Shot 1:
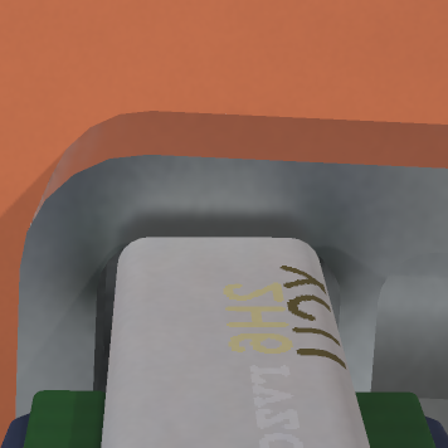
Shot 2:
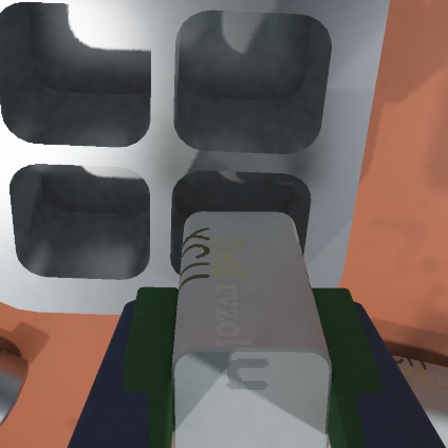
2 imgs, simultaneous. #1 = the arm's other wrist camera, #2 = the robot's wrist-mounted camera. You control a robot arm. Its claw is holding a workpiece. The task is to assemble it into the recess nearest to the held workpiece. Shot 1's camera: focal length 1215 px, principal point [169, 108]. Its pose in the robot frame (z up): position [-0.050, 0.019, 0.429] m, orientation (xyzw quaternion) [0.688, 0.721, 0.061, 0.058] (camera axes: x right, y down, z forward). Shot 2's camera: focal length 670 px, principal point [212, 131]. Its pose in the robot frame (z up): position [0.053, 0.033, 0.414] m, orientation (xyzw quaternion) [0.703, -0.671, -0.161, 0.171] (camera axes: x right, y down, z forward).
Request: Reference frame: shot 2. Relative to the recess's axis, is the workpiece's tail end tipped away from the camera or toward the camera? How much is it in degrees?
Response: 8.7° toward

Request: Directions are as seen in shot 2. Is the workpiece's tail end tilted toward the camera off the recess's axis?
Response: yes

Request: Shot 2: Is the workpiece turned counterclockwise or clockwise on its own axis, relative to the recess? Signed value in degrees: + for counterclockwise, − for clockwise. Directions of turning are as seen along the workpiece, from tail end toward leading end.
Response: 2.4

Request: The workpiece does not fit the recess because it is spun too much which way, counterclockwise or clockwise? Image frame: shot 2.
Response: counterclockwise

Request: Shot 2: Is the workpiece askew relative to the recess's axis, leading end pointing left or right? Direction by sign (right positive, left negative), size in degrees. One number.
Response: -0.5

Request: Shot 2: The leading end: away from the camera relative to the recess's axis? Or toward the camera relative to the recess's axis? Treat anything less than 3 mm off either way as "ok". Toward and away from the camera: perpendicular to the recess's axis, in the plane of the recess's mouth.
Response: away

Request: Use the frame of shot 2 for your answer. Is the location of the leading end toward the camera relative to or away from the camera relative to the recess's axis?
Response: away

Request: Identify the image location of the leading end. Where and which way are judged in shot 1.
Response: [217, 326]

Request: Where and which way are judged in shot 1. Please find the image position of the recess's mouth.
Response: [215, 359]

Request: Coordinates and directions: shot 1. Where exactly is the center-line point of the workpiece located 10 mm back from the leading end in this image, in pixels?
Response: [222, 387]

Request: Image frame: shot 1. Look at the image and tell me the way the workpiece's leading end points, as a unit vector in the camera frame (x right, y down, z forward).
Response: [0.00, -0.32, 0.95]

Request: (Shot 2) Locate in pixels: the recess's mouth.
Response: [239, 230]

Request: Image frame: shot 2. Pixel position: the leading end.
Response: [238, 260]

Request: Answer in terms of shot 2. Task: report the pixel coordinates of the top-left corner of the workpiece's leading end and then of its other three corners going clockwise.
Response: [183, 210], [295, 211], [290, 308], [184, 307]

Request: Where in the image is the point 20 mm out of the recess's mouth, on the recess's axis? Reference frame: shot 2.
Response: [244, 318]

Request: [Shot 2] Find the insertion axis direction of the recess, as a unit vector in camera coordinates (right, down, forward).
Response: [0.00, -0.46, 0.89]

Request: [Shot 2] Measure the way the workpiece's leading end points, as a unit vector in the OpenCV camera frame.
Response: [0.00, -0.32, 0.95]

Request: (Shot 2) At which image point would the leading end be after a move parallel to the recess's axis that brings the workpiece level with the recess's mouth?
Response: [238, 250]

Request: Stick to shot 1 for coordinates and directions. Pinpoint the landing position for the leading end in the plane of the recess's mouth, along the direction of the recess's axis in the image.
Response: [216, 316]

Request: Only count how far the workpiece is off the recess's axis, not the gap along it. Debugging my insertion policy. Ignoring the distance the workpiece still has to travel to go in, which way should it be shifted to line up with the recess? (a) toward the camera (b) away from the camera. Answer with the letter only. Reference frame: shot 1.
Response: b

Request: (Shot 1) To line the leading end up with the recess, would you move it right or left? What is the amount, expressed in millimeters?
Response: 0 mm

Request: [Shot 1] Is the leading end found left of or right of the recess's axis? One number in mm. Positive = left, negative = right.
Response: 0
